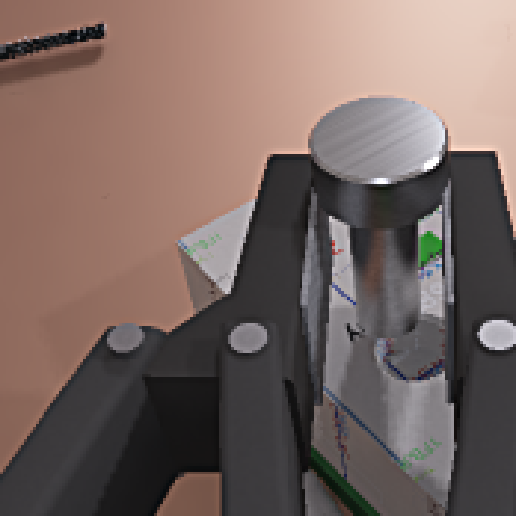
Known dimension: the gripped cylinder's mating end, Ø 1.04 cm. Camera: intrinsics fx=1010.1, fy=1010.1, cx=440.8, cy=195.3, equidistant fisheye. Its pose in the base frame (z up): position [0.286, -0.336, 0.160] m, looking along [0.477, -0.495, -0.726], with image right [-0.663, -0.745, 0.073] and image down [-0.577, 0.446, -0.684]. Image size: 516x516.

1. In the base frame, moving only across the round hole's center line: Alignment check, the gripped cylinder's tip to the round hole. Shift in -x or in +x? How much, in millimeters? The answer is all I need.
-x, 5.7 mm

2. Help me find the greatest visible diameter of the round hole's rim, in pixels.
80 px

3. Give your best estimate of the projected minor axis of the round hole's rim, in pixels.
61 px

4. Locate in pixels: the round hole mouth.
(414, 346)

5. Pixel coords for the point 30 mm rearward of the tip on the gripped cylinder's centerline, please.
(380, 170)

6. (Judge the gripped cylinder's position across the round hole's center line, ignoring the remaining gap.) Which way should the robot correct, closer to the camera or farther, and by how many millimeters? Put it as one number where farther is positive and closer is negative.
-4.3 mm

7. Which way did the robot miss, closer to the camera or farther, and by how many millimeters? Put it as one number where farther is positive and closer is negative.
+4.3 mm

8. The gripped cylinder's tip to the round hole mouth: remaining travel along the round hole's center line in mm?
3.2 mm

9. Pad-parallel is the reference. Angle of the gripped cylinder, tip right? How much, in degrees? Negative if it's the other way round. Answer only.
0

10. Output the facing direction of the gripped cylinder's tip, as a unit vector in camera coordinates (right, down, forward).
[0.00, 0.75, 0.66]

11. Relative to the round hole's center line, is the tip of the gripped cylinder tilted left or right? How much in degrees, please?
0°

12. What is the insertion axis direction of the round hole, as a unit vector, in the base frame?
[-0.12, 0.00, -0.99]

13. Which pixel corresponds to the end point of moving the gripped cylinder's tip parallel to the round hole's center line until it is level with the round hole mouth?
(389, 327)

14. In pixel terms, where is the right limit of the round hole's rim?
(454, 344)

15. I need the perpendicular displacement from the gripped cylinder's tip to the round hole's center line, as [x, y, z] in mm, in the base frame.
[-5.7, -0.4, 0.7]

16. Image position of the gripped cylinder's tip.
(388, 314)

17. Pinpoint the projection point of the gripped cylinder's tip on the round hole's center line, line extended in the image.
(414, 333)
